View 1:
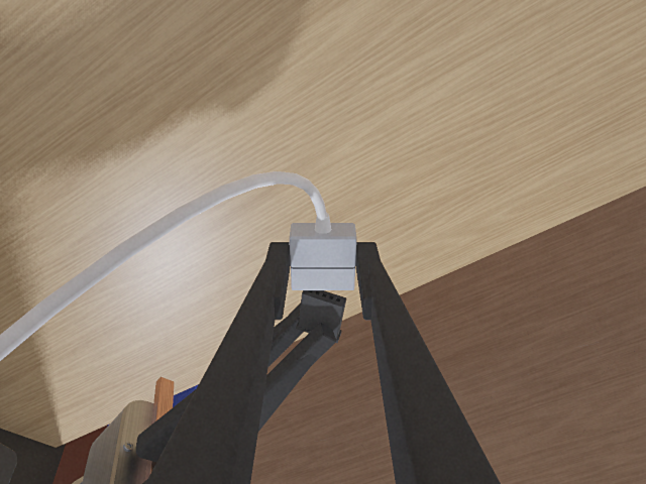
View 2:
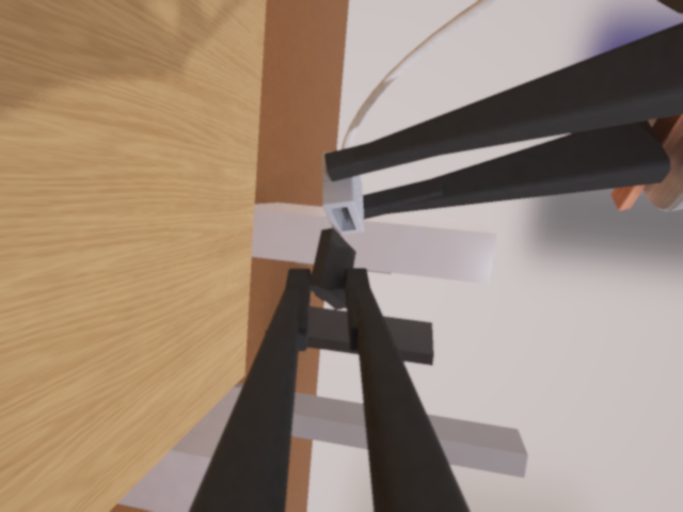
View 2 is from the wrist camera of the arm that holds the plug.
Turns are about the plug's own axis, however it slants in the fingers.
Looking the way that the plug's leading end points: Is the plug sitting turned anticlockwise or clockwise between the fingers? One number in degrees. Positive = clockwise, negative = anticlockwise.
-31
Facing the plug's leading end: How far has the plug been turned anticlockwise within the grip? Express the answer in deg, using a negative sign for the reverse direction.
-31
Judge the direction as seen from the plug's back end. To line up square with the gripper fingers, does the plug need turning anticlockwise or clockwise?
Clockwise
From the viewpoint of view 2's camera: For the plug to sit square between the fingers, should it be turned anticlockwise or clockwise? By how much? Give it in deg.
31° clockwise
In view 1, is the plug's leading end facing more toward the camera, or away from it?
Toward
